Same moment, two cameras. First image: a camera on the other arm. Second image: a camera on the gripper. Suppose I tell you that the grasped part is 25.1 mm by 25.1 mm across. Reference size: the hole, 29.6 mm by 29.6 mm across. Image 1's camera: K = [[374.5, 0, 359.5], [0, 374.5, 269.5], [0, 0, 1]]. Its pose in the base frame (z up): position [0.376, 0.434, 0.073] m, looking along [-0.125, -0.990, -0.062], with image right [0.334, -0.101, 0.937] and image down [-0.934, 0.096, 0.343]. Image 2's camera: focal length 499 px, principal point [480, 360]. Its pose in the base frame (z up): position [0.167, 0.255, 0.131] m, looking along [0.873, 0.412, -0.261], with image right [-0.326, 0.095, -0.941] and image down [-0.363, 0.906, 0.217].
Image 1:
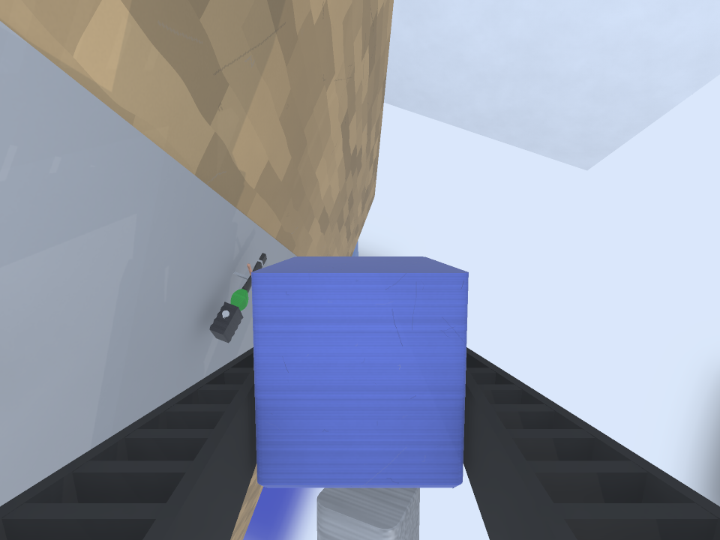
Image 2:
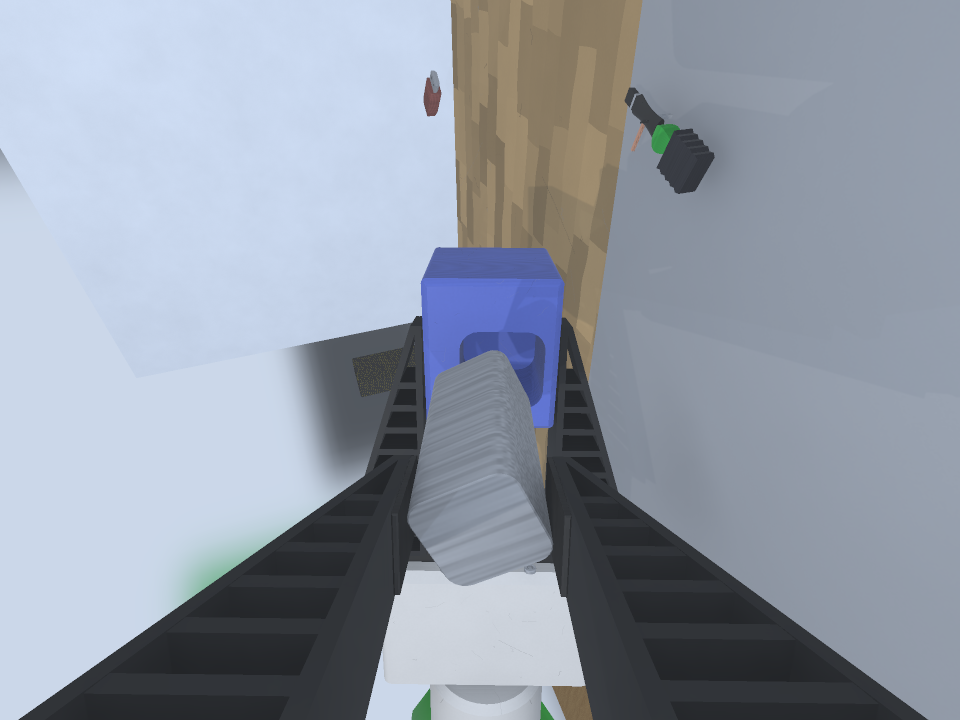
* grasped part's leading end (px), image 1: [369, 489]
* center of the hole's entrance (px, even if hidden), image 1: [346, 436]
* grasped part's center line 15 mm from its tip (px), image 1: [369, 536]
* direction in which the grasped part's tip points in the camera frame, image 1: [0.00, -1.00, -0.10]
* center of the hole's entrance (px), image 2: [501, 371]
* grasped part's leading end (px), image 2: [482, 393]
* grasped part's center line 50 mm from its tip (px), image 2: [481, 497]
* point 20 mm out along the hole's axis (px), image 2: [503, 399]
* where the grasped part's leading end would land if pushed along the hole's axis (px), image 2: [482, 371]
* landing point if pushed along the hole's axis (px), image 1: [370, 436]
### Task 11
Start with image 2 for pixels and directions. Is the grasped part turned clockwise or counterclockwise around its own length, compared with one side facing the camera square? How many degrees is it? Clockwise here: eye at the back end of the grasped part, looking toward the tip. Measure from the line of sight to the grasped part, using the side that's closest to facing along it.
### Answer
counterclockwise, 27 degrees
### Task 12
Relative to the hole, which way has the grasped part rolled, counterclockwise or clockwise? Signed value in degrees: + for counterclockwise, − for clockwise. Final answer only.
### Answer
27
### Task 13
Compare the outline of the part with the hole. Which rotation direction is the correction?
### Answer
Clockwise
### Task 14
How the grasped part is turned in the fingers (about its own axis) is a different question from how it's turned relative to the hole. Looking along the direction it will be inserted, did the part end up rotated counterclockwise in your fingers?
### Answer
Yes
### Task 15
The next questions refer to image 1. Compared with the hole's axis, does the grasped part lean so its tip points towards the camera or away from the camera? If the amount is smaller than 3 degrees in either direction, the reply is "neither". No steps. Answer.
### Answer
neither
